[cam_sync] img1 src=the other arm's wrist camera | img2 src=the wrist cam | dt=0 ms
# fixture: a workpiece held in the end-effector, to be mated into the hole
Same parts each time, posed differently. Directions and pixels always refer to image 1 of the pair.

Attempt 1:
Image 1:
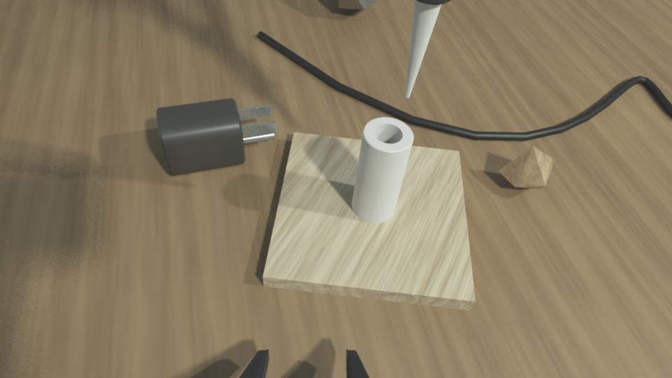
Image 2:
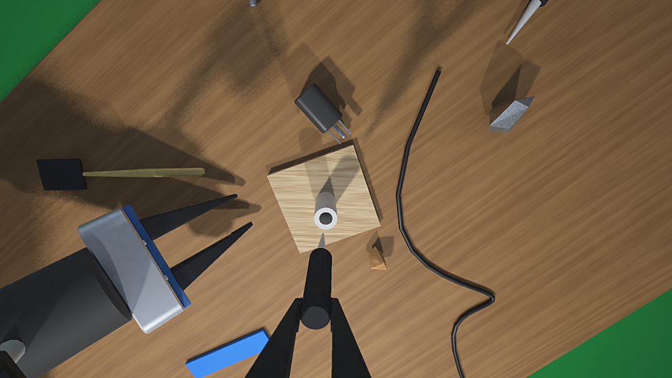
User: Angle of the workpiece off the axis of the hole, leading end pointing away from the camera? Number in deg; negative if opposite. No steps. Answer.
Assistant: +2

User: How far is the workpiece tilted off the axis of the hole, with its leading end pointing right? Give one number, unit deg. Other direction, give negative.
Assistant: 0

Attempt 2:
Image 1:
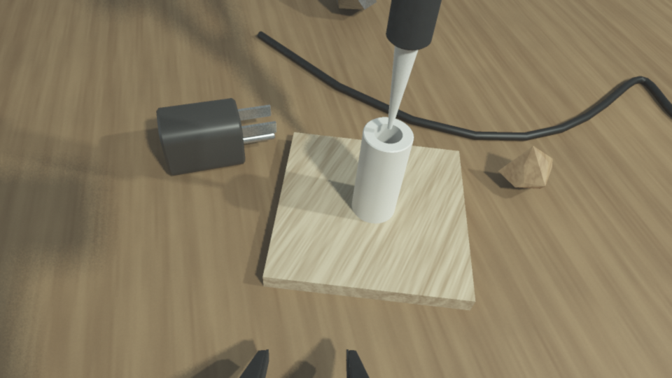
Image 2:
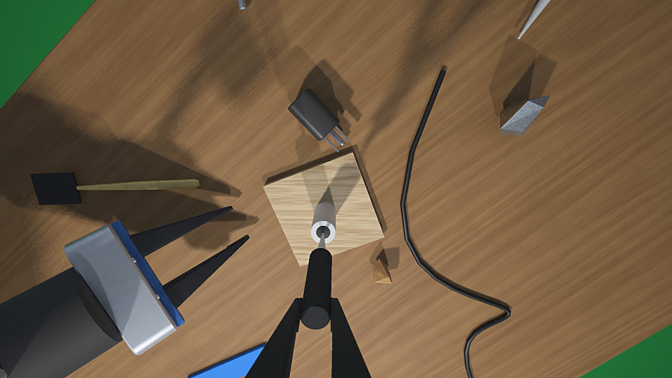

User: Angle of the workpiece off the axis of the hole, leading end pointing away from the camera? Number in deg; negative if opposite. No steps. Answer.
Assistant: 0

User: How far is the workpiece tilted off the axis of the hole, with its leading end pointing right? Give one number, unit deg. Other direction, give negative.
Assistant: 0
